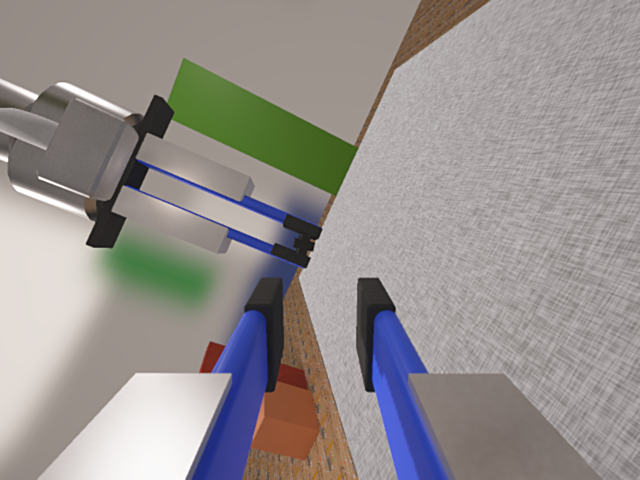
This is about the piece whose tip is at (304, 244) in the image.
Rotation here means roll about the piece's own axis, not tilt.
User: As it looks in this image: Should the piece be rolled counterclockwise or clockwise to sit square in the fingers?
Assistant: Clockwise
